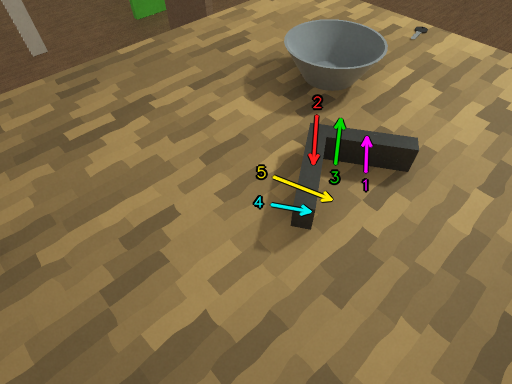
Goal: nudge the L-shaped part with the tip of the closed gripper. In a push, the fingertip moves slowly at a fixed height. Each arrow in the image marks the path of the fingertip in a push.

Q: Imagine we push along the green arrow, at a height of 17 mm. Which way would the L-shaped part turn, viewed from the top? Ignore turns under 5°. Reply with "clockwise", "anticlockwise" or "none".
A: none

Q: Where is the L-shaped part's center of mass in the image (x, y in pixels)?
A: (336, 161)
